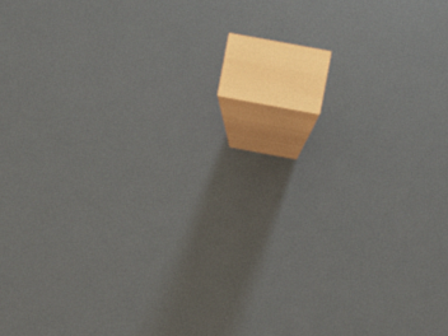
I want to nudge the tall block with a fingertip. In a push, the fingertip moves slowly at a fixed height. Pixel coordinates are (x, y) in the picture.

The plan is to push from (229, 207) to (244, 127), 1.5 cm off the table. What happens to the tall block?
It slides, and turns clockwise by about 25° (seen from above).
